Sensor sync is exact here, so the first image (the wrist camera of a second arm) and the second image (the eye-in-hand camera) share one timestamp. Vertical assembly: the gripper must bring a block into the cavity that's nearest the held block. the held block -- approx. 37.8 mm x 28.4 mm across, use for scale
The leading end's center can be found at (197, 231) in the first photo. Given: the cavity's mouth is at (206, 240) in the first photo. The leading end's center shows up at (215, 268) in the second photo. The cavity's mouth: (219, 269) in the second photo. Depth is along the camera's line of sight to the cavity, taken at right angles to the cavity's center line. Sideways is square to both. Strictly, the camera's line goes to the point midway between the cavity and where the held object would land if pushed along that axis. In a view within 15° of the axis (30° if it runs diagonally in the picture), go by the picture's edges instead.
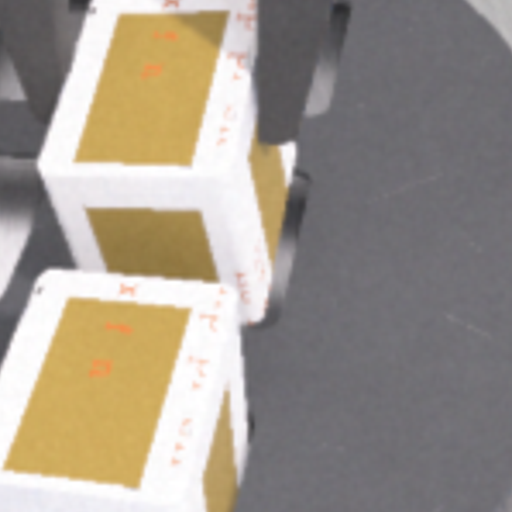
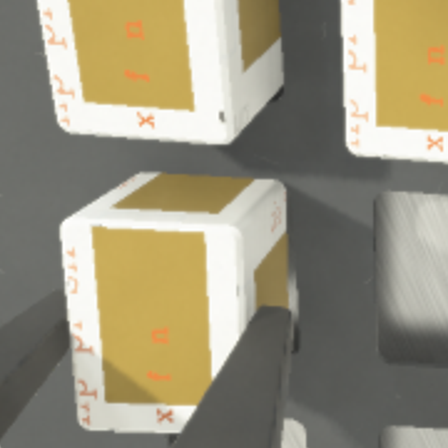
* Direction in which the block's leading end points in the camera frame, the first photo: [0.22, 0.59, 0.78]
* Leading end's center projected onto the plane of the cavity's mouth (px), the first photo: (199, 248)
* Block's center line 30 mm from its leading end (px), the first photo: (163, 104)

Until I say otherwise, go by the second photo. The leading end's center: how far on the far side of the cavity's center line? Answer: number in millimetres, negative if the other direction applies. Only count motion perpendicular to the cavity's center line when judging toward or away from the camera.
-2.3

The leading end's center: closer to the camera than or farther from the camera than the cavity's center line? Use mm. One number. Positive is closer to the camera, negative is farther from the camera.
2.3
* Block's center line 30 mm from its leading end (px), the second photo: (168, 319)
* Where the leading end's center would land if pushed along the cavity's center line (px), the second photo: (221, 259)
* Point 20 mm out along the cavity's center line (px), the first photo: (196, 146)
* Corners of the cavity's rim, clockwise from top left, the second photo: (129, 170), (290, 183), (301, 358), (153, 348)
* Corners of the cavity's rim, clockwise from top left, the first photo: (145, 160), (313, 171), (276, 332), (89, 314)
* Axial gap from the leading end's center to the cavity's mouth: 3.9 mm

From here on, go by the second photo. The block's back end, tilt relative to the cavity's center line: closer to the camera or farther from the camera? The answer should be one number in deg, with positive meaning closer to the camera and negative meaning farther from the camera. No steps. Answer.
10

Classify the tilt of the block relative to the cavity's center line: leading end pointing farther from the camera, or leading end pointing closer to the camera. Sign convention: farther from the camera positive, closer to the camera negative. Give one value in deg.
10
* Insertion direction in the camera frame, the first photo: [0.12, 0.71, 0.69]

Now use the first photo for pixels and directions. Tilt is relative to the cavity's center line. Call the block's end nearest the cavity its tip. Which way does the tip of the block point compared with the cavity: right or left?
Right

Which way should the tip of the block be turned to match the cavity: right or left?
Left
